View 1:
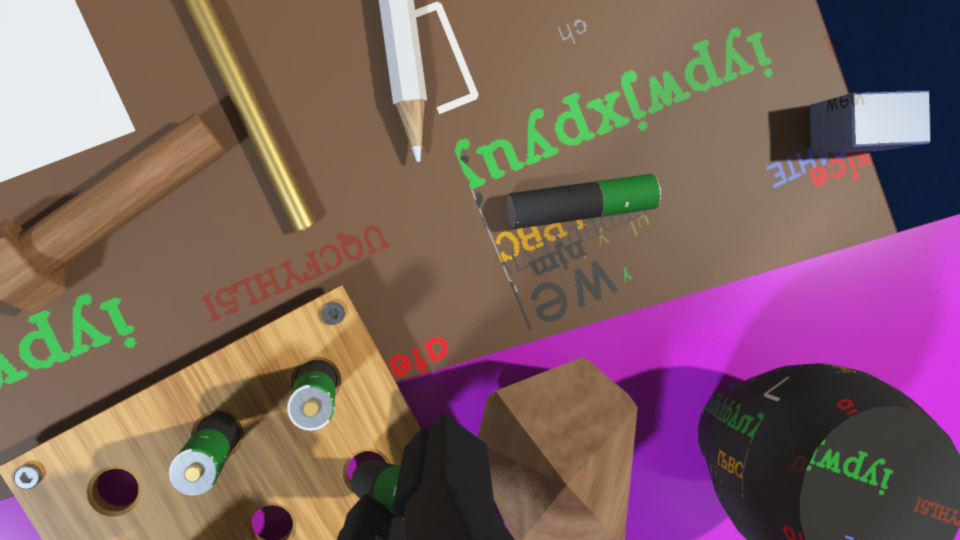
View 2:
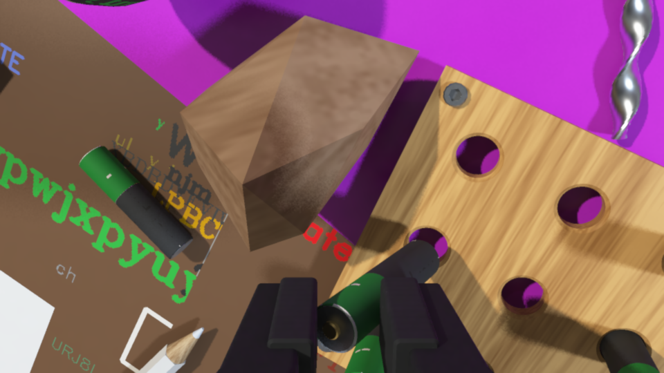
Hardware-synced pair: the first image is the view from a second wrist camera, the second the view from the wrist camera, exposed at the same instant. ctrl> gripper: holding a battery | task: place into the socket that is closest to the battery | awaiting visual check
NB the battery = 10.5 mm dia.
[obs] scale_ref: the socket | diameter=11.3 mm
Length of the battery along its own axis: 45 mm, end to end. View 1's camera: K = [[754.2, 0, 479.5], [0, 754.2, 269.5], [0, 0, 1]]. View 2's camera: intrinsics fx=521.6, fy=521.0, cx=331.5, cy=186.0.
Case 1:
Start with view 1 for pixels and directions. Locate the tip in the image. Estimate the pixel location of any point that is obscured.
(370, 480)
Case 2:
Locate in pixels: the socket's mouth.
(367, 472)
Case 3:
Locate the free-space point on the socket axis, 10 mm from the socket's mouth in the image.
(368, 484)
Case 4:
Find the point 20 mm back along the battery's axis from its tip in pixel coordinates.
(389, 486)
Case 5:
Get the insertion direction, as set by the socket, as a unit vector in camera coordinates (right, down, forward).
[-0.18, -0.05, 0.98]
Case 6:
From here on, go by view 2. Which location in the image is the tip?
(421, 258)
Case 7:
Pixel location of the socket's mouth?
(427, 247)
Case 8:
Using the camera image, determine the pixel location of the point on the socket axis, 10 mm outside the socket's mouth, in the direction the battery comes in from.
(423, 261)
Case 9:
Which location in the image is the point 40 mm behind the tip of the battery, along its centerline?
(343, 320)
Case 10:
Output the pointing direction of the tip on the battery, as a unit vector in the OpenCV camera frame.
[0.53, -0.20, 0.82]
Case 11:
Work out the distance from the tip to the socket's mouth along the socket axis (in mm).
8.4 mm
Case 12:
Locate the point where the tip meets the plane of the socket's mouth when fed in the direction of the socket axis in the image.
(424, 247)
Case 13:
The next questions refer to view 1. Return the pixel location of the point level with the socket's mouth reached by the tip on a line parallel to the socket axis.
(369, 470)
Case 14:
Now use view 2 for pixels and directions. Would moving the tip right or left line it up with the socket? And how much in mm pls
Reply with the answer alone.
right, 0.7 mm
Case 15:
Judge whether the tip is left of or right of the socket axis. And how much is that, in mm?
left, 0.7 mm
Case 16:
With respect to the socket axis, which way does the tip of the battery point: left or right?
right
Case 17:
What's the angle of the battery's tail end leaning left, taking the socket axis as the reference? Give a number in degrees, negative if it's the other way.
+17
